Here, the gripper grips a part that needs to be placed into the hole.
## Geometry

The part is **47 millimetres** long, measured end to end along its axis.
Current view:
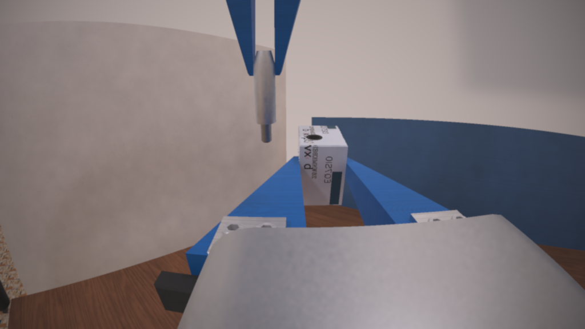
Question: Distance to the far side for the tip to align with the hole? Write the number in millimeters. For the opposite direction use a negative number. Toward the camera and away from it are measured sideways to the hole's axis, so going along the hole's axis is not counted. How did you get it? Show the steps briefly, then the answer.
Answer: Tip at (266, 141), hole at (314, 137)
Gap along the axis ≈ 0.2 mm
Pushed straight in, it lands at (266, 141)
Its miss has a component of 4.3 px to the near side
Scale that way ≈ 0.68 px/mm
Offset = 4.3 / 0.68 = 6.3 mm
Final answer: 6.3
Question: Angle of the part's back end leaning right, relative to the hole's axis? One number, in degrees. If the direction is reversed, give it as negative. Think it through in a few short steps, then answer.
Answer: Tip at (266, 141)
30 mm back along its center line: (264, 84)
If it were straight, that would be at (264, 84)
The difference has a component of 0.3 px right
At about 2.05 px/mm, that's 0.3 / 2.05 = 0.1 mm
Its back end leans asin(0.1 / 30) = 0° that way
Final answer: 0
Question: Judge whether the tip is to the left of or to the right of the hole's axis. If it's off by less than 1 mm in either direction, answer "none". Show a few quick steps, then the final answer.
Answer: Tip at (266, 141), hole at (314, 137)
Gap along the axis ≈ 0.2 mm
Pushed straight in, it lands at (266, 141)
Its miss has a component of 48.0 px left
Scale that way ≈ 1.87 px/mm
Offset = 48.0 / 1.87 = 25.7 mm
Final answer: left
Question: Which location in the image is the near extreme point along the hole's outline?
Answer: (314, 139)
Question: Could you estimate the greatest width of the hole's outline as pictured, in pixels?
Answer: 11 px
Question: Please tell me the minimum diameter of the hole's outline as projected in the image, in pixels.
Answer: 4 px
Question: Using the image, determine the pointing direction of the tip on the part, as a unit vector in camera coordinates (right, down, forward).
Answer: [0.00, 0.89, 0.46]
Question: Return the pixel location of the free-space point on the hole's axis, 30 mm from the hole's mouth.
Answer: (316, 82)
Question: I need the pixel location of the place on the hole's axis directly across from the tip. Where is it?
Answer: (314, 137)
